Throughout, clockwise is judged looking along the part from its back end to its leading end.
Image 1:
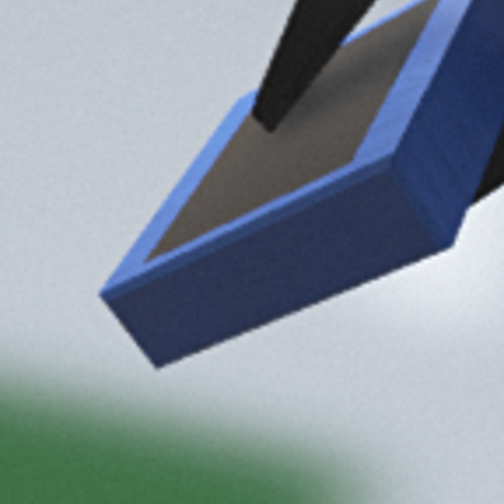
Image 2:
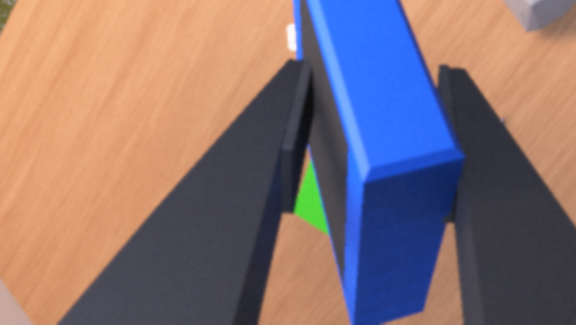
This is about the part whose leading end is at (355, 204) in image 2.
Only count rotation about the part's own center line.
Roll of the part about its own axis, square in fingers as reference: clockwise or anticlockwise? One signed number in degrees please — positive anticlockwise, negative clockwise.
19
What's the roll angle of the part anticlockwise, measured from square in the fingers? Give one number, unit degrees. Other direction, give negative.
19
